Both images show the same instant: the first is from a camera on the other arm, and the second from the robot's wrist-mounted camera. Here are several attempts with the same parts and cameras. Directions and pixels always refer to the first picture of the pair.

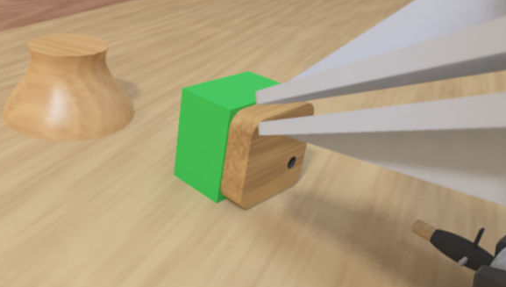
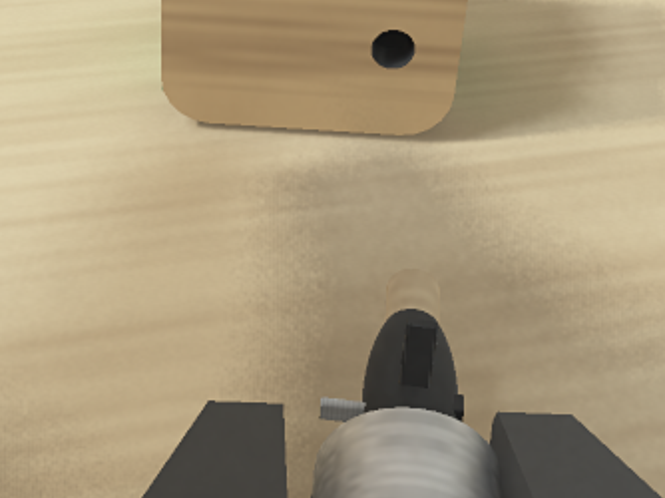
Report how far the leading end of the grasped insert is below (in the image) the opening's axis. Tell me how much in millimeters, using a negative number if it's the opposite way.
0.1
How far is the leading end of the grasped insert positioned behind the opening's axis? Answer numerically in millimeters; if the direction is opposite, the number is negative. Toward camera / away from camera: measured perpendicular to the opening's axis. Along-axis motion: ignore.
0.1
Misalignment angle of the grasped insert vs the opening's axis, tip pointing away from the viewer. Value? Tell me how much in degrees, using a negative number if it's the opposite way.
4
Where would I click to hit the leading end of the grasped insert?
(415, 225)
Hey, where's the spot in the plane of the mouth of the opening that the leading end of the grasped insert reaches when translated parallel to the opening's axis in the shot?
(291, 162)

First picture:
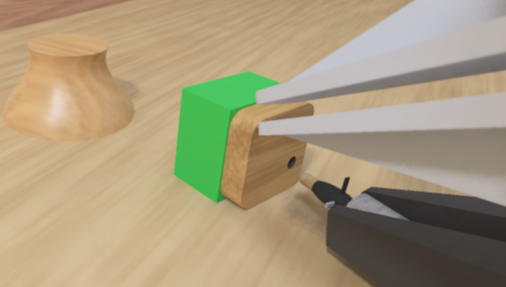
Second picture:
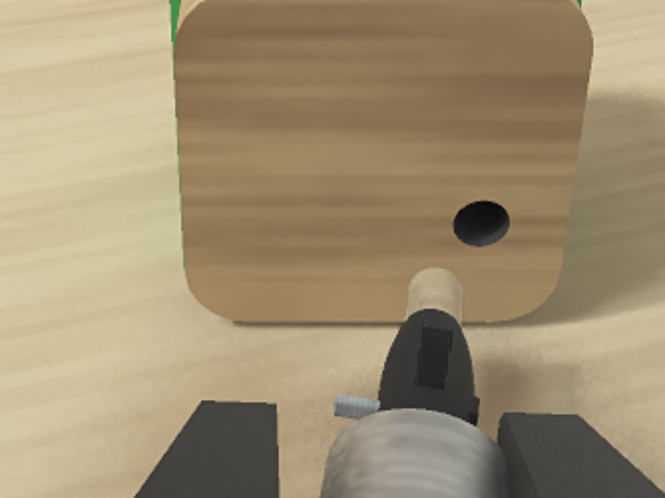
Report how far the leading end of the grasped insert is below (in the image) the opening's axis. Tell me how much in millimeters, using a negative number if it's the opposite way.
3.4
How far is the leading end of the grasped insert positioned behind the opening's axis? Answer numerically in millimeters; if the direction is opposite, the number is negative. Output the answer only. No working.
-4.8
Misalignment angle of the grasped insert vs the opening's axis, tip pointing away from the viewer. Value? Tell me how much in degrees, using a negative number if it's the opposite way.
8
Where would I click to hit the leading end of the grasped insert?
(304, 178)
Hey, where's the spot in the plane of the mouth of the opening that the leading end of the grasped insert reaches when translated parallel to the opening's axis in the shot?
(283, 167)

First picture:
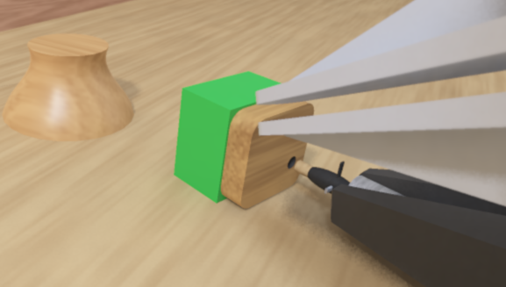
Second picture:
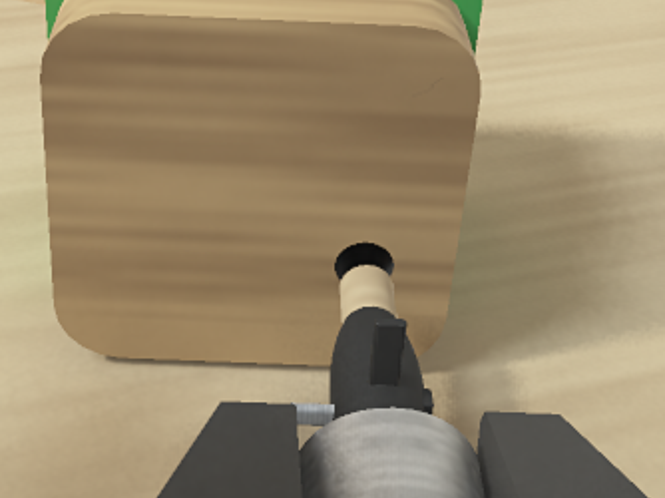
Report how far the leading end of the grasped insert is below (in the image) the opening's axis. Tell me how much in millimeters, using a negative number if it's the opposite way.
0.0
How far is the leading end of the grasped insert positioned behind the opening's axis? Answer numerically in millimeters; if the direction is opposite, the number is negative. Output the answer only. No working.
0.0
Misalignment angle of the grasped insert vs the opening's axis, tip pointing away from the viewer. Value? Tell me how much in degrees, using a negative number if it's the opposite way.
0
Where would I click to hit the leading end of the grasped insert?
(297, 165)
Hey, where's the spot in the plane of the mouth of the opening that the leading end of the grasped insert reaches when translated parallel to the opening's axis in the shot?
(291, 162)
